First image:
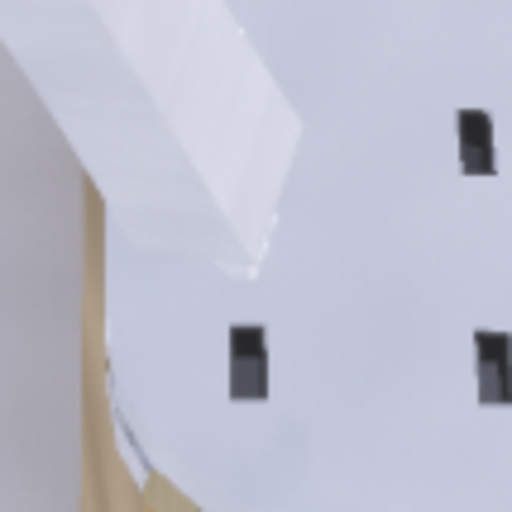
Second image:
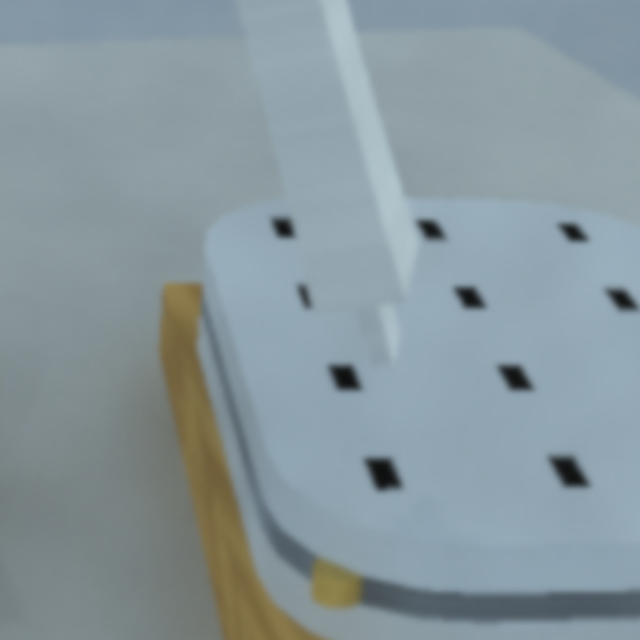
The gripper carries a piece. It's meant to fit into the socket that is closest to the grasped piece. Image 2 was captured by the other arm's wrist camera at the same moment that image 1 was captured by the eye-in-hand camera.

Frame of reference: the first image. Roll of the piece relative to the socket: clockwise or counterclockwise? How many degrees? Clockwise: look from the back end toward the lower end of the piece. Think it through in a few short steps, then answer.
Across its lower end, its midline runs from (239, 242) to (267, 245)
Matched to the socket, that would run from (239, 246) to (268, 241)
So it's rolled about 19° clockwise
Final answer: Clockwise, 19°
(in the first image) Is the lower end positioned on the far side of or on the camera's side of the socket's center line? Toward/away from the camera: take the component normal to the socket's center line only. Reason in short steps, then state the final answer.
The first image: lower end at (253, 243), socket at (248, 361)
The second image: lower end at (386, 351), socket at (383, 473)
Let g be the gap along the axis, d the offset away from the first image's camera, and s the offset to the right in the first image
s ≈ -0.5 mm
In the first image it looks 8.9 mm out along the axis: 0.47 g + 0.88 d = 8.9
In the second image it looks 12.0 mm out along the axis: 0.89 g + 0.46 d + 0.06 s = 12.0
Solving: g = 11.5 mm, d = 4.0 mm
Final answer: Far side
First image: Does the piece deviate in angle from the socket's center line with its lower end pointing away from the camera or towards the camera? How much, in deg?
Away, 3°
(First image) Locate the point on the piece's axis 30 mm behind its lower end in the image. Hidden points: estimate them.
(111, 16)
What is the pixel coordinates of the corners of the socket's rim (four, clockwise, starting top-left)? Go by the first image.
(230, 326), (264, 326), (266, 398), (231, 398)
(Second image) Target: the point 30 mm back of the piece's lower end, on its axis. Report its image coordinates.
(313, 80)
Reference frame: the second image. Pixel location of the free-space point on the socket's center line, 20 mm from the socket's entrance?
(403, 289)
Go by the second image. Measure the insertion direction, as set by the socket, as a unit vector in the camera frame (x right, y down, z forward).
[-0.10, 0.94, 0.32]
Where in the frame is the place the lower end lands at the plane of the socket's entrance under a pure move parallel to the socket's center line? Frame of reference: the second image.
(375, 455)
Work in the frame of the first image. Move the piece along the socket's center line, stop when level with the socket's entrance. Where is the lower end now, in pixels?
(246, 319)
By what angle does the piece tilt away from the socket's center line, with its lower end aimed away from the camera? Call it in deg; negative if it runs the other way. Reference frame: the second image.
6
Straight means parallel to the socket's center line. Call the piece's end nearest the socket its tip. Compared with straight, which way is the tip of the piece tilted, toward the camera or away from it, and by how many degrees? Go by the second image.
Away from the camera, 6°
